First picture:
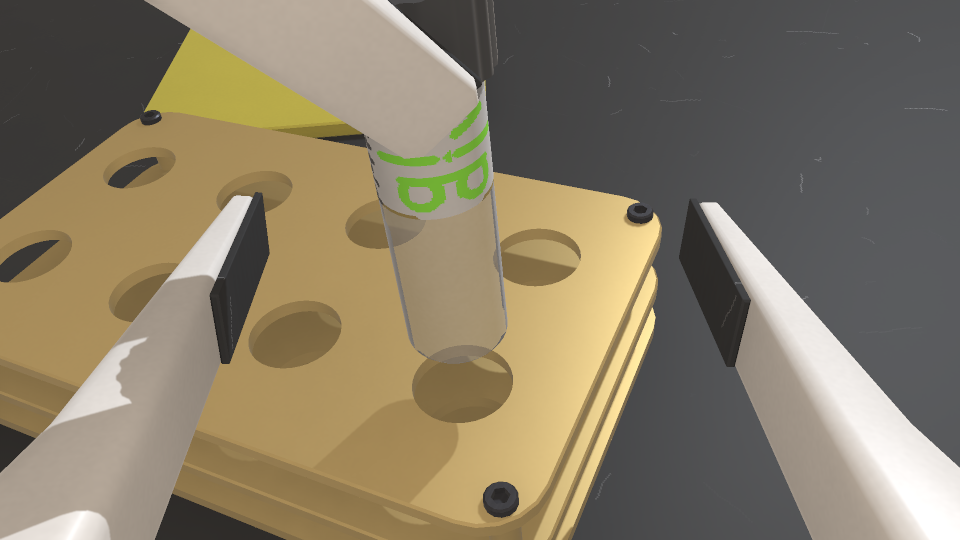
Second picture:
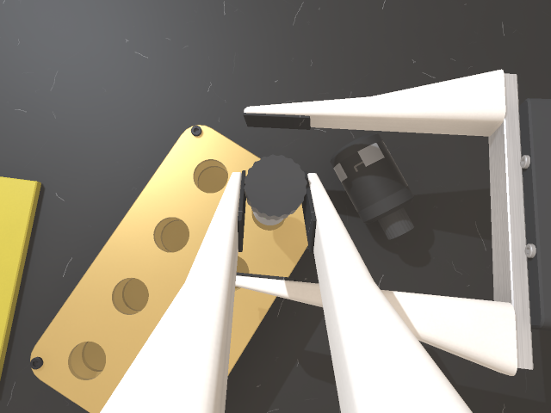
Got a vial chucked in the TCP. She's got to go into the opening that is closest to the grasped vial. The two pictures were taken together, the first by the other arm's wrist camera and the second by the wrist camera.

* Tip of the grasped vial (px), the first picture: (458, 329)
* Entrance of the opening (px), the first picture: (462, 382)
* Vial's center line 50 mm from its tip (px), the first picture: (411, 30)
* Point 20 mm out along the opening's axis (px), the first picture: (448, 294)
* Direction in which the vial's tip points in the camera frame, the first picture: [0.09, 0.74, 0.67]
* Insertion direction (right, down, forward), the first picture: [0.09, 0.74, 0.66]
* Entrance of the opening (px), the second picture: (269, 213)
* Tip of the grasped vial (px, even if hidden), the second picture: (270, 208)
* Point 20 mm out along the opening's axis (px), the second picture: (270, 207)
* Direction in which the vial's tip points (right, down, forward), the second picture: [-0.04, 0.13, 0.99]
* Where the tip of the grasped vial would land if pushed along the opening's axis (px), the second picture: (269, 211)
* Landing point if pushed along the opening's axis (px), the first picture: (466, 381)
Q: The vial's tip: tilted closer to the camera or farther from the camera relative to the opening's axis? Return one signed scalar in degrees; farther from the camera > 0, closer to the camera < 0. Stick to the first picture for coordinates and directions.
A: +0.3
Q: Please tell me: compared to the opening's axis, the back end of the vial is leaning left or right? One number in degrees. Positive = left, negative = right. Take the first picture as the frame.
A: +0.2
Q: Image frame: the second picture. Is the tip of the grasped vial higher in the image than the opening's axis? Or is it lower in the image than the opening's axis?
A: Higher
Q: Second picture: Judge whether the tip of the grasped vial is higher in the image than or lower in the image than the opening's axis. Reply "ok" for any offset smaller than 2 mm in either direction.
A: ok
